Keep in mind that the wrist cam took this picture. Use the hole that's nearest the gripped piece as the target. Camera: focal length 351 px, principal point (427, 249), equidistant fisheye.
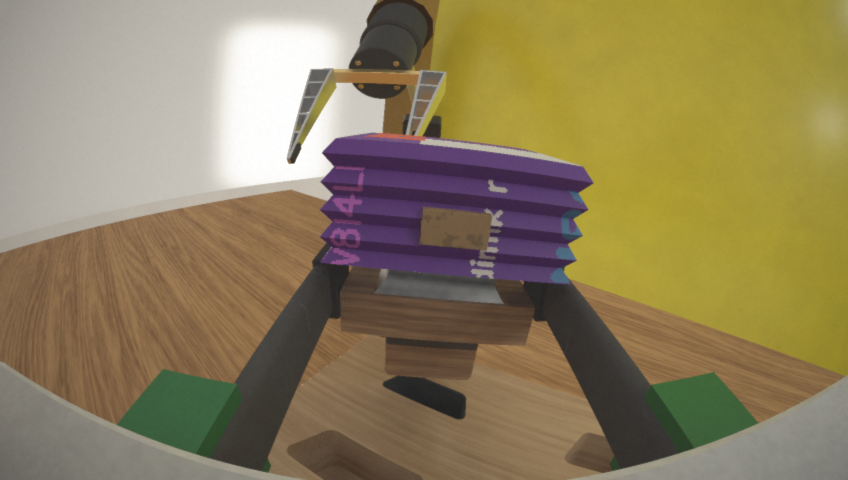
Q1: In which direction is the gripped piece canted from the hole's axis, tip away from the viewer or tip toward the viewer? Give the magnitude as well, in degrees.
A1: 0 degrees
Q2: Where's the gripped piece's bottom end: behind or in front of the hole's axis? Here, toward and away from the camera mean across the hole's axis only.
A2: behind
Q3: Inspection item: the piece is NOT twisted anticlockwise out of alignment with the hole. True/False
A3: False
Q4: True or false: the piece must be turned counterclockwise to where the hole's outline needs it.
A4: False
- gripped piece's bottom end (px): (427, 368)
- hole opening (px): (428, 392)
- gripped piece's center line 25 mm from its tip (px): (435, 308)
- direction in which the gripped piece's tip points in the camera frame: [-0.10, 0.93, 0.34]
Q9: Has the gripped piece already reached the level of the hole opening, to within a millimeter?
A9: no
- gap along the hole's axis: 7.4 mm
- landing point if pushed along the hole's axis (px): (425, 383)
